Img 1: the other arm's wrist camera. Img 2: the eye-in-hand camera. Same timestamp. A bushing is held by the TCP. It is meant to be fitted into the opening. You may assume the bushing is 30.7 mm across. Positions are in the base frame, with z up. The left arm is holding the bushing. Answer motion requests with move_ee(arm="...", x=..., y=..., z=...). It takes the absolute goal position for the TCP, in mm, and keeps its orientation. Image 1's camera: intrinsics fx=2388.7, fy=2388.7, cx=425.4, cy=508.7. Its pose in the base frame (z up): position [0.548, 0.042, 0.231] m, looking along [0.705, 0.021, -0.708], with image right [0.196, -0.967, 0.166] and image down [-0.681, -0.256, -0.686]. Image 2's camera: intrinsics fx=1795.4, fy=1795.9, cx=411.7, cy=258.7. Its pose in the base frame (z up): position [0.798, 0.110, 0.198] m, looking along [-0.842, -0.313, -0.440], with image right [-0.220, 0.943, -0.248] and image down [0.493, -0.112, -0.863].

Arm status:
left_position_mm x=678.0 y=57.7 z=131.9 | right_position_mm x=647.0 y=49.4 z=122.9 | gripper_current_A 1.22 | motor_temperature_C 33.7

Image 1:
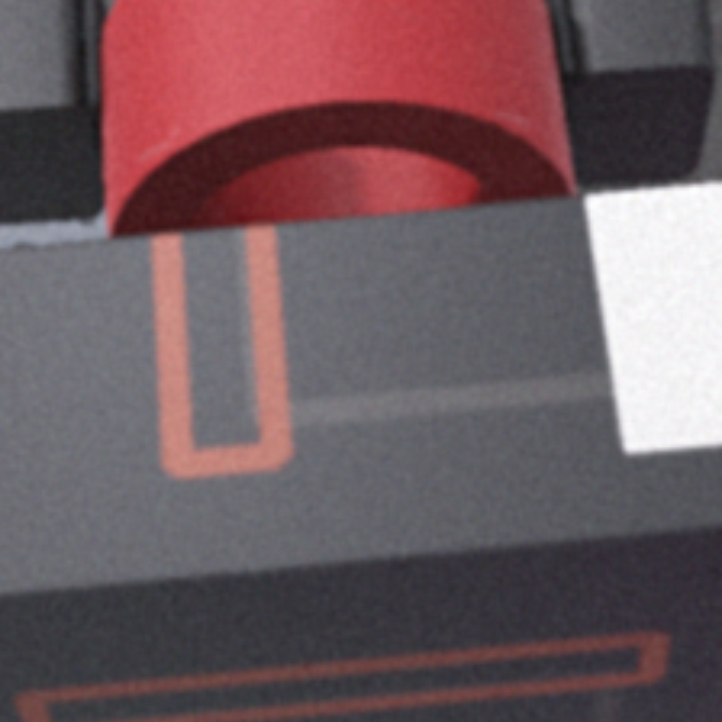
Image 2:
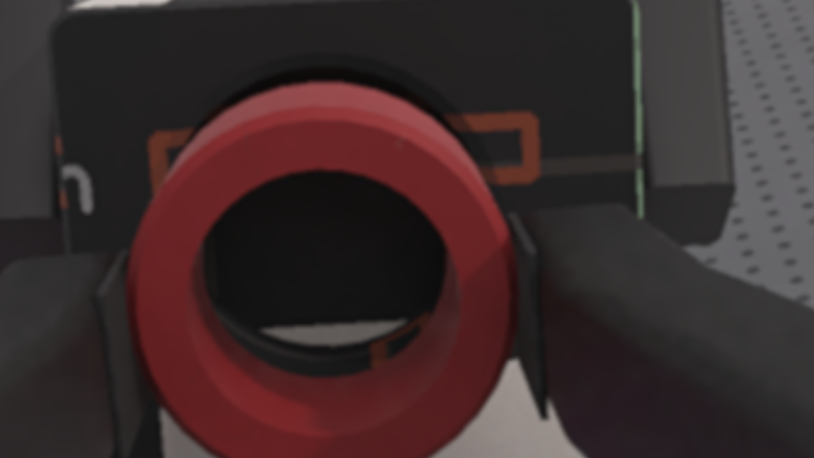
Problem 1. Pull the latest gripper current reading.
1.22 A
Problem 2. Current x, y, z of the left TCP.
x=678.0 y=57.7 z=131.9
